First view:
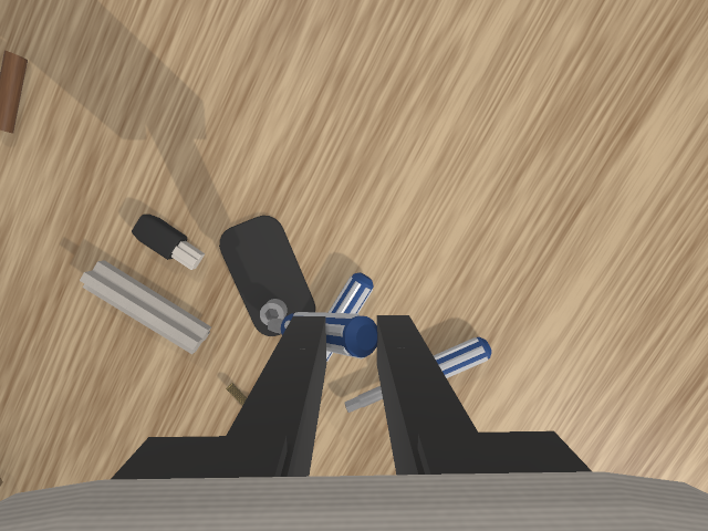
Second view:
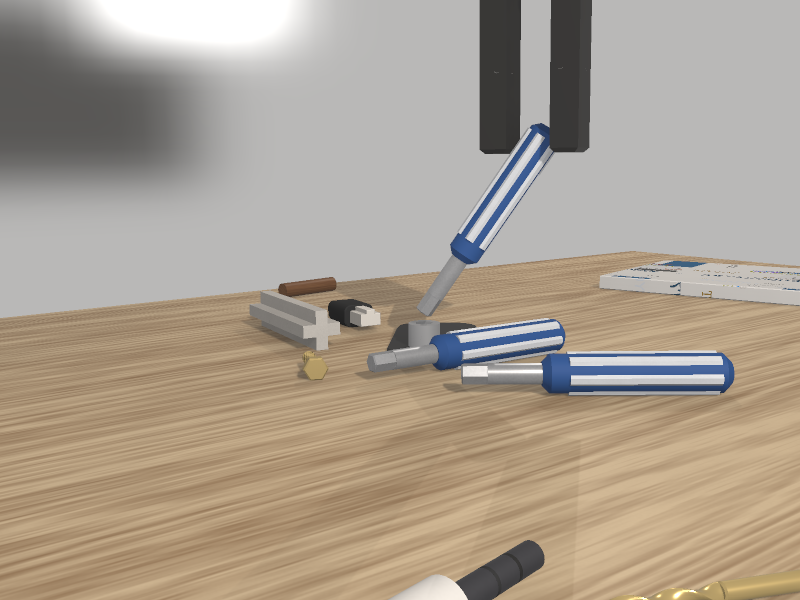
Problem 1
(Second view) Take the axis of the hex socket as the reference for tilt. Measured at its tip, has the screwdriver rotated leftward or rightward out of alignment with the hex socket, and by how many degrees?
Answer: Leftward, 34.5°
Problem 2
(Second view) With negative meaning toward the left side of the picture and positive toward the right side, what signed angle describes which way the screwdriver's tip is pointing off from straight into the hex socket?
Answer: -34.5°
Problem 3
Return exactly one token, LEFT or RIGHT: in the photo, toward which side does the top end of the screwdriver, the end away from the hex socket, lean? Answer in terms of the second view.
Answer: RIGHT
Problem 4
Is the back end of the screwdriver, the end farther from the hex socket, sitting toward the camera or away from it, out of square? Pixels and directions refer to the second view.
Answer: Toward the camera
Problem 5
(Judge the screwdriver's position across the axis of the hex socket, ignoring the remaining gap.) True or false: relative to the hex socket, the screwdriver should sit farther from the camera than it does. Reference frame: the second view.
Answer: True
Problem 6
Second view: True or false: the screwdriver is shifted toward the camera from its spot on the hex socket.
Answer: True
